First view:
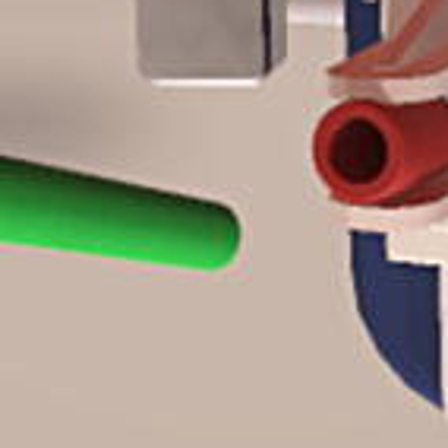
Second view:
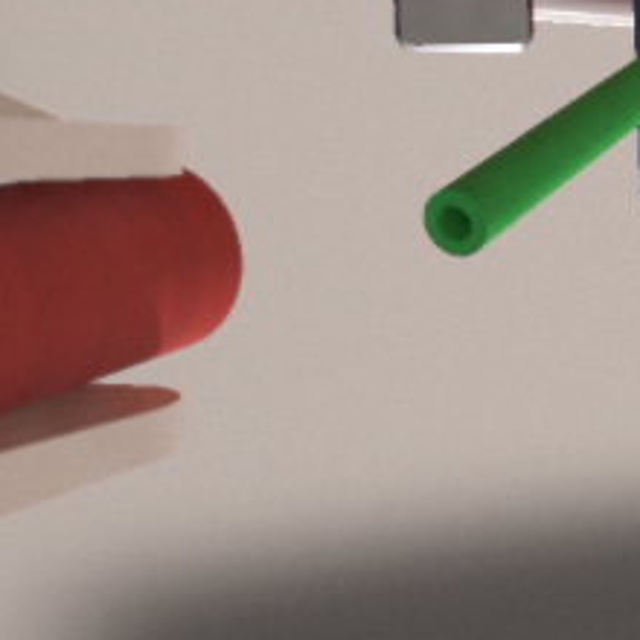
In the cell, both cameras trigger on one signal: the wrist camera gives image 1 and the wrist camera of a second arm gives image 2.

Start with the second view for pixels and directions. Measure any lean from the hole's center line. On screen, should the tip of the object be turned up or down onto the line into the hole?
up
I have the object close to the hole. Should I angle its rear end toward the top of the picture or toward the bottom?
Bottom
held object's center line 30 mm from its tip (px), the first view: (50, 207)
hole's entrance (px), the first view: (357, 151)
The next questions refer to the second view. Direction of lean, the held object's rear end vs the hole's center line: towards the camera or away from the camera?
towards
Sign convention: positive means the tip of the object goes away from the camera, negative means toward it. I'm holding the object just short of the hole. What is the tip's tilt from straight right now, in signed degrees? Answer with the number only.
8
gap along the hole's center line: 44.1 mm
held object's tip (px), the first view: (211, 236)
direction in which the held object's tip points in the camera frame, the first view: [0.48, 0.26, 0.84]
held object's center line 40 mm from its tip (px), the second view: (615, 106)
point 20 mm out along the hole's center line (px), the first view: (298, 167)
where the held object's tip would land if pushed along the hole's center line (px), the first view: (358, 187)
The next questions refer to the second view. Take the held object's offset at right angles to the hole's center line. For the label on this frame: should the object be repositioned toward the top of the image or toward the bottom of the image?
Top
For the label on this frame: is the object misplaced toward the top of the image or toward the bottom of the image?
Bottom
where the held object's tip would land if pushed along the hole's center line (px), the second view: (164, 319)
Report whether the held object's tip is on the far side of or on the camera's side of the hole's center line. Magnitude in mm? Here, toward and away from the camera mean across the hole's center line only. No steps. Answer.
far side, 1.5 mm
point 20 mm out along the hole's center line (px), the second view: (320, 212)
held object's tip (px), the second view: (454, 223)
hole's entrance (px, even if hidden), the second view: (162, 254)
